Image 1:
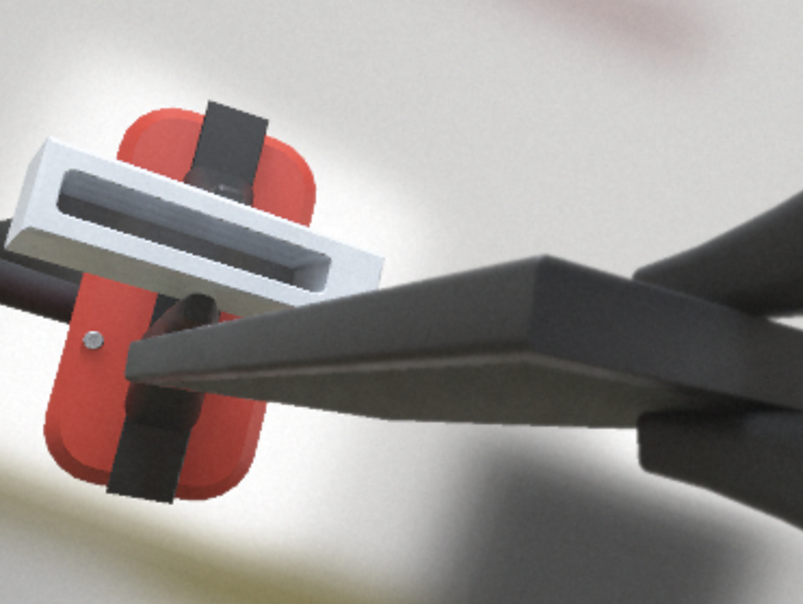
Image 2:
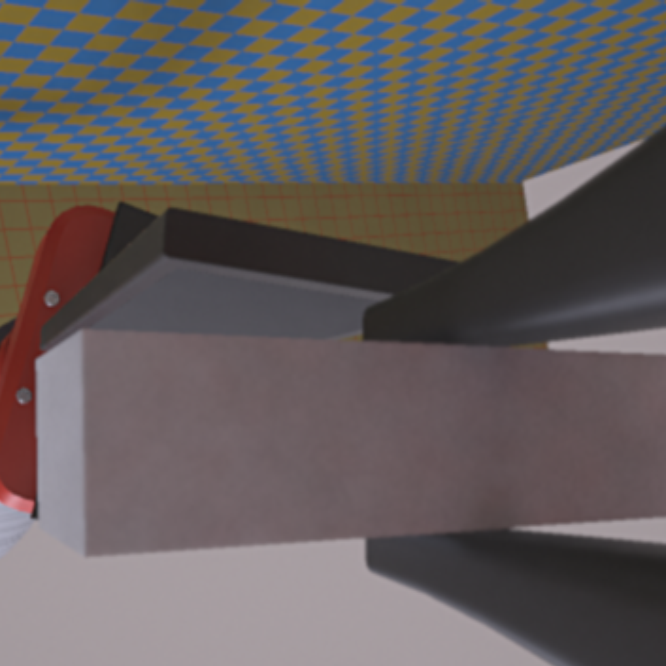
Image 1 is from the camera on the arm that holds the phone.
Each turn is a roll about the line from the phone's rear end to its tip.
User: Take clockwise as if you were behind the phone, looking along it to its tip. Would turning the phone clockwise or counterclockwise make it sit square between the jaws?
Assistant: counterclockwise
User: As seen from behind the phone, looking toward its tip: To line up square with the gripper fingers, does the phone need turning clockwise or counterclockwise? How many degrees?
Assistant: counterclockwise, 11 degrees
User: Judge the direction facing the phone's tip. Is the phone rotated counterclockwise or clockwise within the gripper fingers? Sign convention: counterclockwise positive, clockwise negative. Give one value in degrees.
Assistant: +11
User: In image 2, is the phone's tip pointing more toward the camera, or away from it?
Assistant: toward
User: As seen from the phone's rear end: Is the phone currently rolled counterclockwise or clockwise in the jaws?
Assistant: clockwise
